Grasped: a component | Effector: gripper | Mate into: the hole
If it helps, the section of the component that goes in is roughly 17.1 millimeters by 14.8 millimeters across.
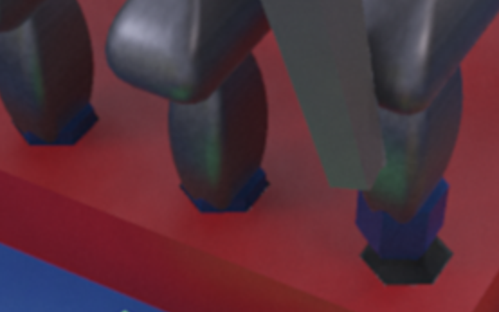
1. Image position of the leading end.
[397, 235]

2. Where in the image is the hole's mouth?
[406, 254]

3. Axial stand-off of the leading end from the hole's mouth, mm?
4.1 mm

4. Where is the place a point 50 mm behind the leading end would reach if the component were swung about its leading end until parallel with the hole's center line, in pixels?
[406, 22]

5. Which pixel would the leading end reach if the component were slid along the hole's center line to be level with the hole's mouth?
[397, 250]

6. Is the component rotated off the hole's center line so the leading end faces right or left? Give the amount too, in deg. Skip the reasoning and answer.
Left, 3°

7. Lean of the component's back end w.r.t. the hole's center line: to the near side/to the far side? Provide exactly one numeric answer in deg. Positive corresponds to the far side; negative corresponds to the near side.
-1

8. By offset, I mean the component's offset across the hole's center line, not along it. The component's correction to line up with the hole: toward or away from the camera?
Toward

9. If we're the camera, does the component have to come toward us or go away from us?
toward us
